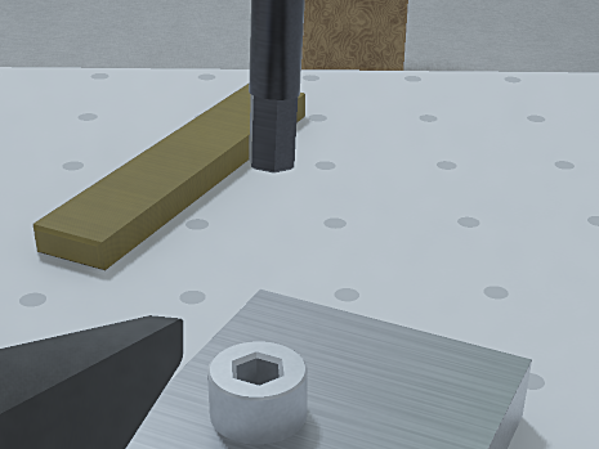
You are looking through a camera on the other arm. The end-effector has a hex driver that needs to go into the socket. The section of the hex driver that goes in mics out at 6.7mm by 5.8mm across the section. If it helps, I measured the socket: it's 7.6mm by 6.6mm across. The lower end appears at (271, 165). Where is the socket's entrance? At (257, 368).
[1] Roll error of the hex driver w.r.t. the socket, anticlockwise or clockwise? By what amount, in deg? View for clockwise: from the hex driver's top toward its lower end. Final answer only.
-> Anticlockwise, 3 degrees
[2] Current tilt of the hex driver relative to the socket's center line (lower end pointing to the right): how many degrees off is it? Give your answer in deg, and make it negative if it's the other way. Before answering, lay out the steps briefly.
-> Lower end at (271, 165)
10 mm back along its center line: (274, 92)
If it were straight, that would be at (270, 94)
The difference has a component of 3.8 px to the right
At about 7.69 px/mm, that's 3.8 / 7.69 = 0.5 mm
Its top leans asin(0.5 / 10) = 3° that way, so its lower end points to the left
=> -3
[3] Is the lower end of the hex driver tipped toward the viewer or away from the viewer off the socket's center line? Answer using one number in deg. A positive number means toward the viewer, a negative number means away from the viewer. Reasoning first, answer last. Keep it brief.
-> If it were straight, the hex driver would be seen about 65° from end-on
It's seen about 70° from end-on
Its top leans 70 - 65 = 5° away from the viewer, so its lower end points toward the viewer
=> +5
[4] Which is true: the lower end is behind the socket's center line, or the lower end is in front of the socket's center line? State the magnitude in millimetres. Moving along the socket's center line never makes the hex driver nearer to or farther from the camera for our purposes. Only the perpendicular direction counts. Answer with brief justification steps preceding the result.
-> Lower end at (271, 165), socket at (257, 368)
Gap along the axis ≈ 34.9 mm
Pushed straight in, it lands at (273, 373)
Its miss has a component of 5.2 px toward the viewer
Scale that way ≈ 3.75 px/mm
Offset = 5.2 / 3.75 = 1.4 mm
=> In front, 1.4 mm
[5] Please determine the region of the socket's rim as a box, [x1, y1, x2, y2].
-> [236, 355, 279, 381]
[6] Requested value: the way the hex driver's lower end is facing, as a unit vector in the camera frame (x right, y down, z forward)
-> [-0.09, 0.86, 0.51]
